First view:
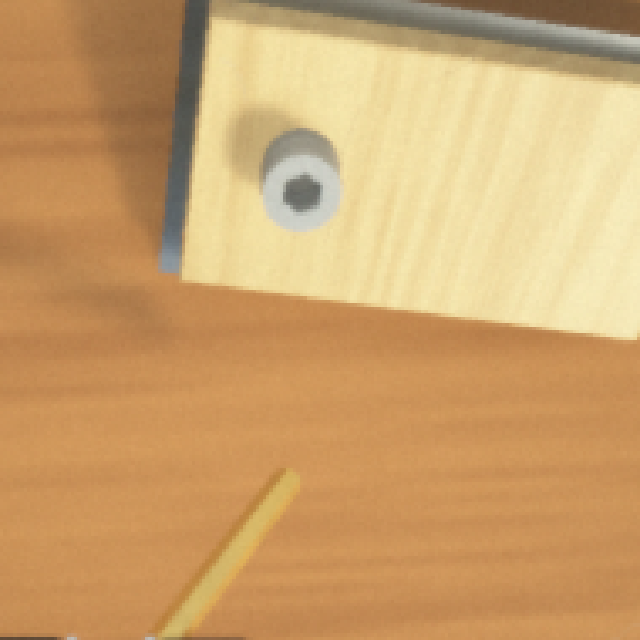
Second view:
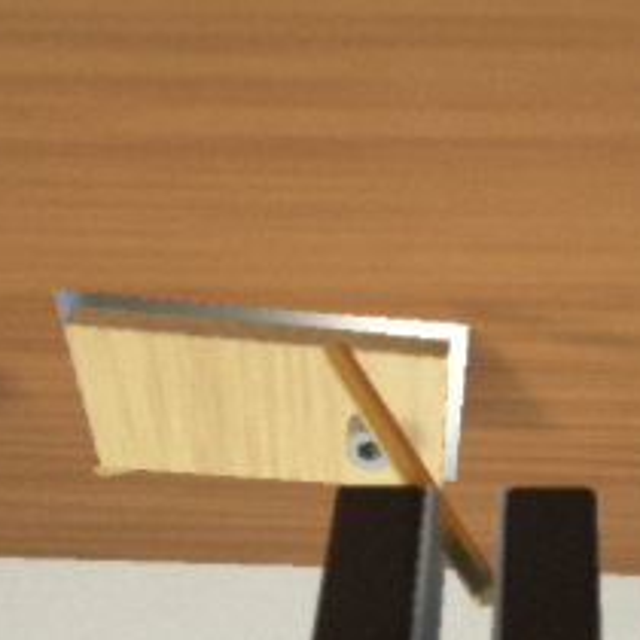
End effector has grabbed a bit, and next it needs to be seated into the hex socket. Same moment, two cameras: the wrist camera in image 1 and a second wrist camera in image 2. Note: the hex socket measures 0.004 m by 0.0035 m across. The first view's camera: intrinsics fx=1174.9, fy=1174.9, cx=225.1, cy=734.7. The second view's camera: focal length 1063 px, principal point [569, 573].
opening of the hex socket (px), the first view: [301, 194]
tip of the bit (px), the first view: [288, 479]
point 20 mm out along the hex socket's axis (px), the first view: [308, 316]
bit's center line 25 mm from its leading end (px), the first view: [179, 622]
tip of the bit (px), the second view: [335, 350]
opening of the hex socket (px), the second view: [370, 451]
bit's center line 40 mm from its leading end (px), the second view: [478, 579]
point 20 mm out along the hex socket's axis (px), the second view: [358, 552]
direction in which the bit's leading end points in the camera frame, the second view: [-0.48, -0.69, 0.53]
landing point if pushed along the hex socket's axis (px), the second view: [343, 298]
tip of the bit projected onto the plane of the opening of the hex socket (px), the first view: [286, 416]
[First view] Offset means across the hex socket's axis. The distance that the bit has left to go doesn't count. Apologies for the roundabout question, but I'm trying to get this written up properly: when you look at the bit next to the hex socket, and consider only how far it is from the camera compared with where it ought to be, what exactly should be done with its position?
Move it closer to the camera
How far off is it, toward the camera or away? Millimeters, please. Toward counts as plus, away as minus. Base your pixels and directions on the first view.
-26.4 mm
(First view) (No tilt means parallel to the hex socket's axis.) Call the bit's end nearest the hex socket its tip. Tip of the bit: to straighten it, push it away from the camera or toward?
Toward
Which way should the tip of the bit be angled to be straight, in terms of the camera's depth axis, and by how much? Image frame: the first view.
Toward the camera, 5.6°
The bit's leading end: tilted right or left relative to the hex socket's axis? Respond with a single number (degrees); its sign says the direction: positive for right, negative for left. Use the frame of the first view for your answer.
26.3
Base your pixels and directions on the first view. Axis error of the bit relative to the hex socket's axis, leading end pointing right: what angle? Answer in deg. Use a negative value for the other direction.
26.3
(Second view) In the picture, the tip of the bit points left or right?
left
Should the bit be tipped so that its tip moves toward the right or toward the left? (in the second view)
Its tip should move toward the right.
